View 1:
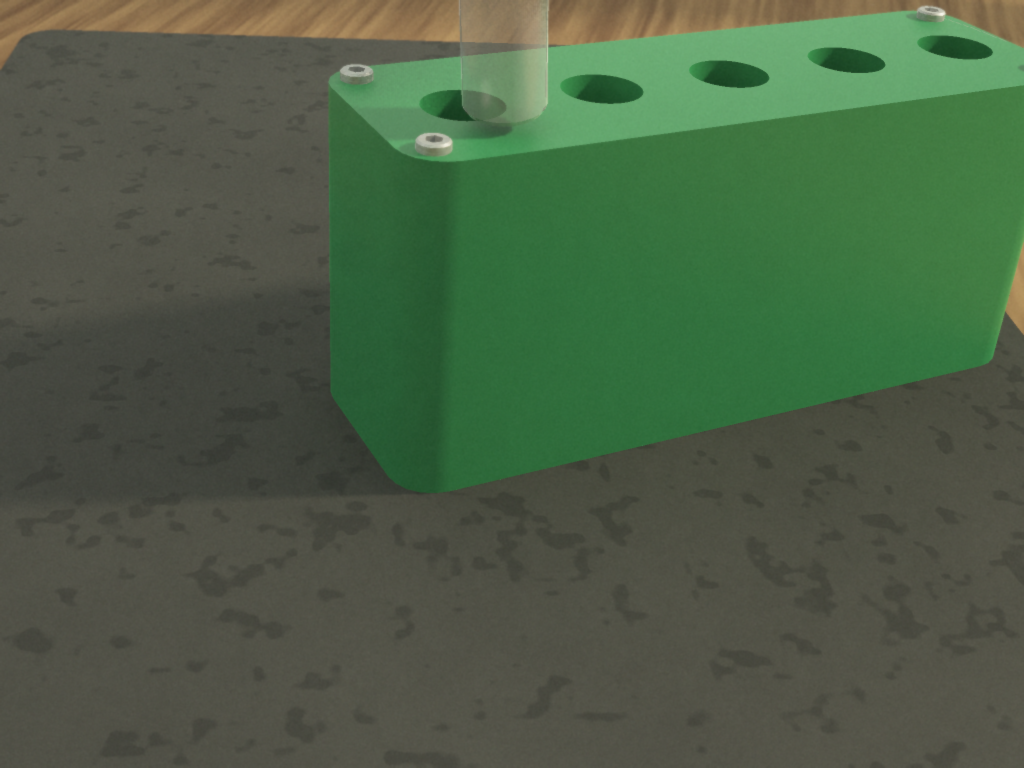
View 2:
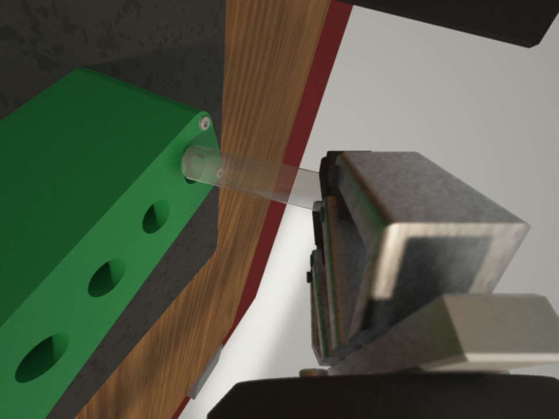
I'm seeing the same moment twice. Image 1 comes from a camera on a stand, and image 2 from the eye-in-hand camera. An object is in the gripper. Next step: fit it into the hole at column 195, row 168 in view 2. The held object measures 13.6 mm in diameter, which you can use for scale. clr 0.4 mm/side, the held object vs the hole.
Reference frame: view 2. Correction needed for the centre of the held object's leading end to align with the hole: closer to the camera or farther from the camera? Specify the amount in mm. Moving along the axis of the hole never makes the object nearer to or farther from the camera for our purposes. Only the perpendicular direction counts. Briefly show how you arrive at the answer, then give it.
View 2: tip at [190, 161], hole at [195, 168]
View 1: tip at [504, 107], hole at [463, 105]
Let g be the gap along the axis, d the offset away from view 2's camera, and s the offset downward in view 2
s ≈ -1.9 mm
In view 2 it looks -2.7 mm out along the axis: 0.86 g + 0.51 d = -2.7
In view 1 it looks 6.7 mm across the axis (right is positive): -0.81 d + 0.58 s = 6.7
Solving: g = 2.6 mm, d = -9.6 mm
So: farther, 9.6 mm

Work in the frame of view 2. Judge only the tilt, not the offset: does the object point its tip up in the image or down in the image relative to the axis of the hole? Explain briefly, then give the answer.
Tip at [190, 161]
50 mm back along its center line: [313, 190]
If it were straight, that would be at [307, 210]
The difference has a component of 20.2 px up in the image
At about 2.8 px/mm, that's 20.2 / 2.8 = 7.2 mm
Its back end leans asin(7.2 / 50) = 8° that way, so its tip points down in the image
So: down

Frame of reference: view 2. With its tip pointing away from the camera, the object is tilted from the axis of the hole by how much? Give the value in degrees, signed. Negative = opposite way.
1

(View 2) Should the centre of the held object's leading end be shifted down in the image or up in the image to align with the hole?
down
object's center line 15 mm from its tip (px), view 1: [503, 19]
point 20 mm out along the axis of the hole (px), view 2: [235, 185]
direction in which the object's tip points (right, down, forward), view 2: [-0.95, -0.25, 0.21]
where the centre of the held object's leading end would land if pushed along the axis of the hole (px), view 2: [185, 159]
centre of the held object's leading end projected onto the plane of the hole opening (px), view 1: [503, 122]

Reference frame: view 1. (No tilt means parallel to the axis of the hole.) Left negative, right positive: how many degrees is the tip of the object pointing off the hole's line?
4°

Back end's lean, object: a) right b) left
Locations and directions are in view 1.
b

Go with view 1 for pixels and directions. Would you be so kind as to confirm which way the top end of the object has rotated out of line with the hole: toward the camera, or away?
Toward

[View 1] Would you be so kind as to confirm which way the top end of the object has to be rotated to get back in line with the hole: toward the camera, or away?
Away
